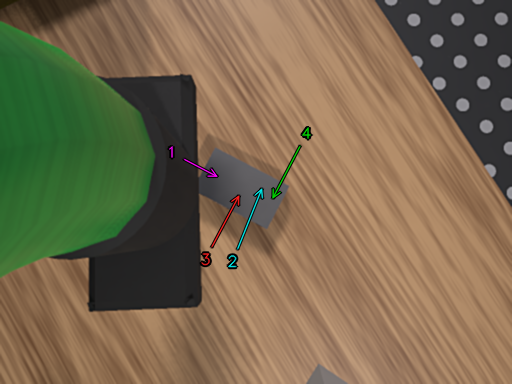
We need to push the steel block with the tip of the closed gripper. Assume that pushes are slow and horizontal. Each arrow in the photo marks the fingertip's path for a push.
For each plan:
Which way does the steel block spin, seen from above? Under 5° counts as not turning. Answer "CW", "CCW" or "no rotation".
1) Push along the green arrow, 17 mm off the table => CW
